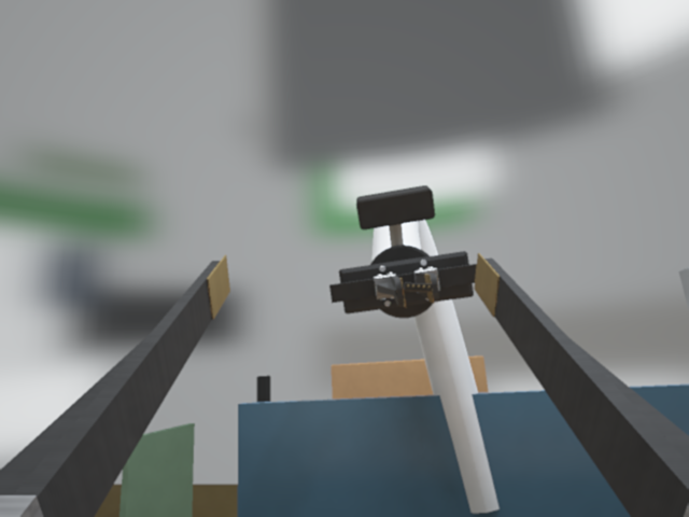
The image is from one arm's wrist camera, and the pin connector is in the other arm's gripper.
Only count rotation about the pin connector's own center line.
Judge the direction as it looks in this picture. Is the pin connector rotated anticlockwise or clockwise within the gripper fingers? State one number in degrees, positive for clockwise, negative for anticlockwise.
11

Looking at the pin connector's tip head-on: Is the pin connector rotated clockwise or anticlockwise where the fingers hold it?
clockwise
